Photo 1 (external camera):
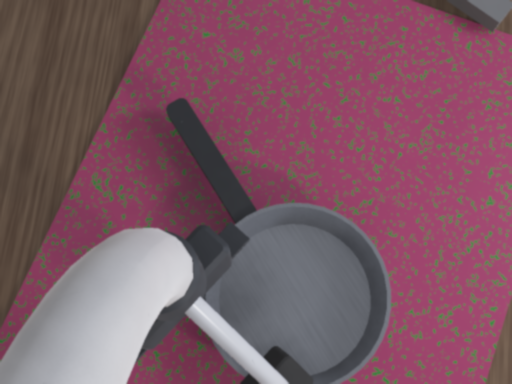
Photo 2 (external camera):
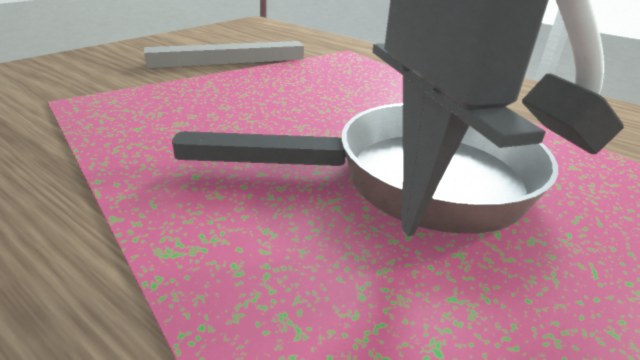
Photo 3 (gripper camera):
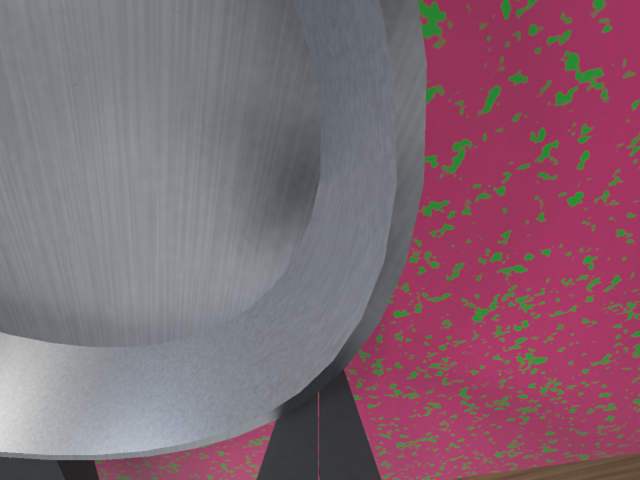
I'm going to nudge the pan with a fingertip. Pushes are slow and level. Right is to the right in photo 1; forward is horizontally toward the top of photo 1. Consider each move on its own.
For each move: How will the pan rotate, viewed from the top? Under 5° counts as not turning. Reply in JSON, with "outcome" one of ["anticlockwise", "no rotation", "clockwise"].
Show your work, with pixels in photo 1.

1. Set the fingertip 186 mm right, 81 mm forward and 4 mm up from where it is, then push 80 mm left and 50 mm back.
Center of mass: [288, 287]
Path: [397, 217] to [311, 271]
Looking along the push, its line passes 1 mm right of the center of mass.
That leaves almost no lever to turn it.
Answer: {"outcome": "no rotation"}

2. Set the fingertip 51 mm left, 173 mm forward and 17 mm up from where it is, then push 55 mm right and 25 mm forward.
Center of mass: [288, 287]
Path: [141, 117] to [201, 92]
Looking along the push, its line passes 198 mm left of the center of mass.
Pushing on the left turns it clockwise.
Answer: {"outcome": "clockwise"}

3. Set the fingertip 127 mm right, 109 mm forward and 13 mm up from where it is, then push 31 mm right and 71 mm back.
Center of mass: [288, 287]
Path: [333, 184] to [370, 262]
Looking along the push, its line passes 75 mm left of the center of mass.
Pushing on the left turns it clockwise.
Answer: {"outcome": "clockwise"}
